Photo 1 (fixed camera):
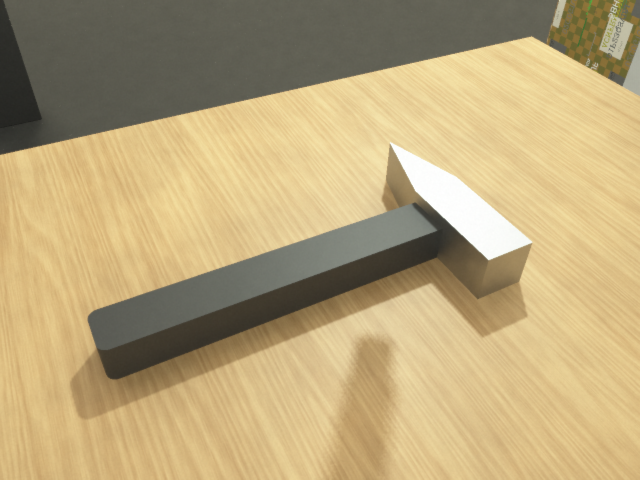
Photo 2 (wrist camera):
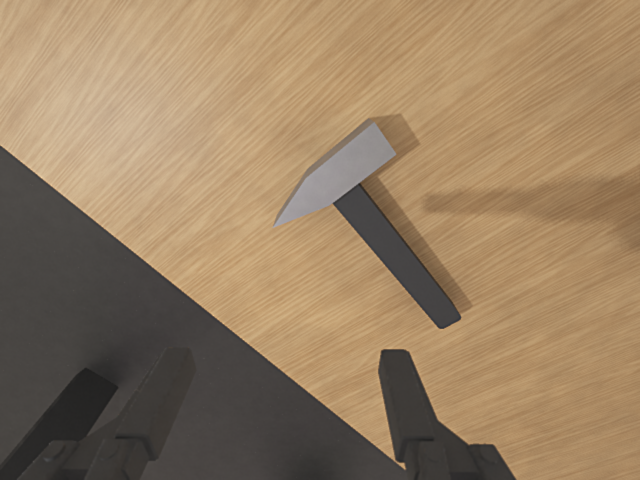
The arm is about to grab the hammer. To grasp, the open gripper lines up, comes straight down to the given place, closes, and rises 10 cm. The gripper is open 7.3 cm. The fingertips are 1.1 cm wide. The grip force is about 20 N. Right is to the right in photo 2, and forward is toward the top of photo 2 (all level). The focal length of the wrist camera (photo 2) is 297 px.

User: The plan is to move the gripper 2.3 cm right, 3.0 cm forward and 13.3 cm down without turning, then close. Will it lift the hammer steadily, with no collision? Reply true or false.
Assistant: false

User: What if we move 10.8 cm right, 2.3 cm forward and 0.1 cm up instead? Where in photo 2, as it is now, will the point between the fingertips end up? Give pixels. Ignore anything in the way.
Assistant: (587, 318)

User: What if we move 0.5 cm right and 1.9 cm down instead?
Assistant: (301, 324)
